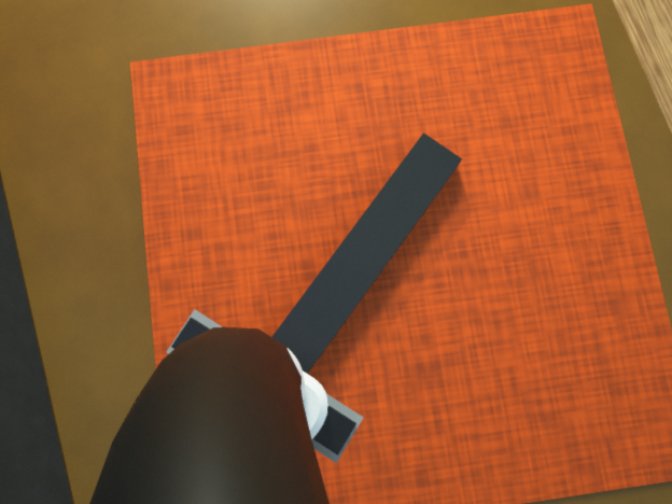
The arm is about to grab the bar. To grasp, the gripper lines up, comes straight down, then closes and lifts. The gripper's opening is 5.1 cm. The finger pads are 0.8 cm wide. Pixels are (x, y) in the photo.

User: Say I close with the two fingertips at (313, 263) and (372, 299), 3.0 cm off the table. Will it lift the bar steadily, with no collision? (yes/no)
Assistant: no
